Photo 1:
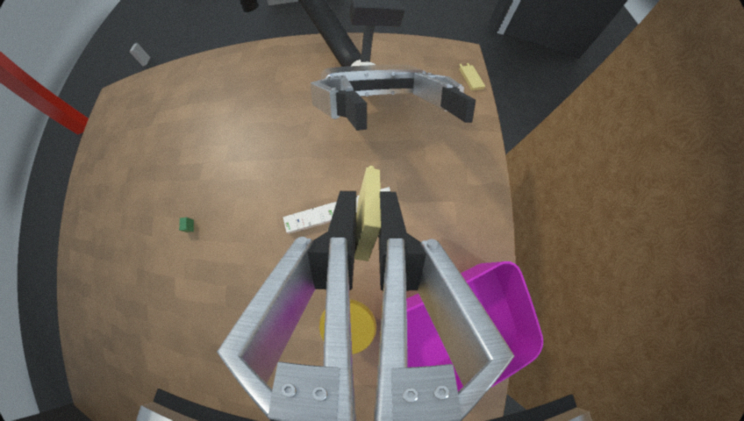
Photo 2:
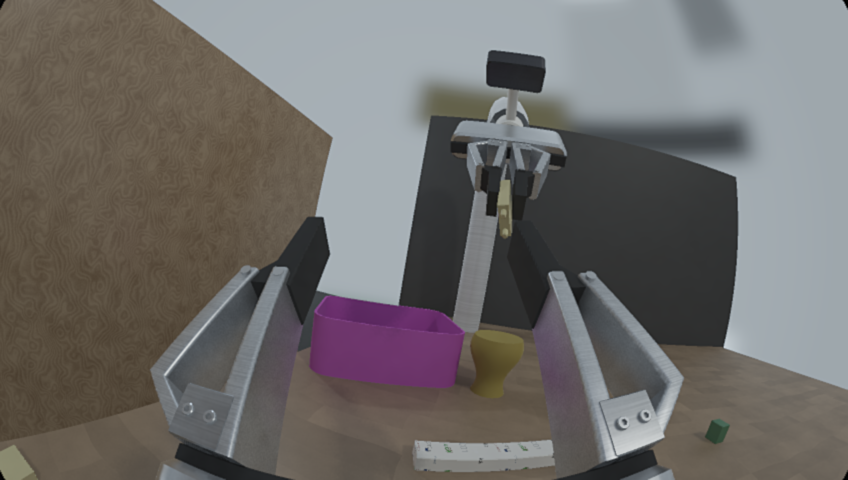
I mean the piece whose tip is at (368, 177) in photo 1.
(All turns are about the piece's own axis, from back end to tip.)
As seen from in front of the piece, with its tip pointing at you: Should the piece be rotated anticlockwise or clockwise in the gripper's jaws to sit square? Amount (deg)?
12° clockwise

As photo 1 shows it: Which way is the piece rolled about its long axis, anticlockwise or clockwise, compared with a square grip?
Clockwise

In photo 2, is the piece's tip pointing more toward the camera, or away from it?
Toward

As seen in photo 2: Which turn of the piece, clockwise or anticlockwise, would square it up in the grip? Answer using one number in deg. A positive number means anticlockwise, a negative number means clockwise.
-12

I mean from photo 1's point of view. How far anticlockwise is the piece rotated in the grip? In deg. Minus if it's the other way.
-12
